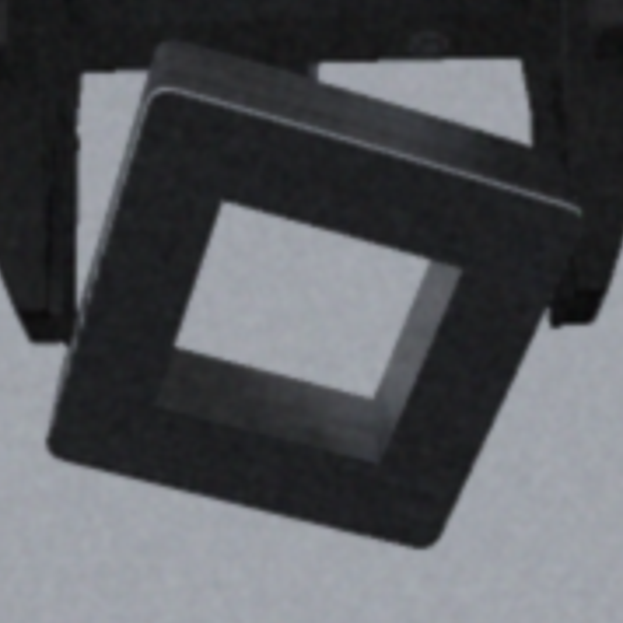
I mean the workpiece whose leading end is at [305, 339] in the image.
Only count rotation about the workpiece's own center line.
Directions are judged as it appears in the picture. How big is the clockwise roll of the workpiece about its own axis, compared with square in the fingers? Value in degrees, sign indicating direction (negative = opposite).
+20
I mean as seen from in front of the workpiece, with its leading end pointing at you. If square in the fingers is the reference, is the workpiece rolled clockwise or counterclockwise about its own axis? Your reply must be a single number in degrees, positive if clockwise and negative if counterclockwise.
+20
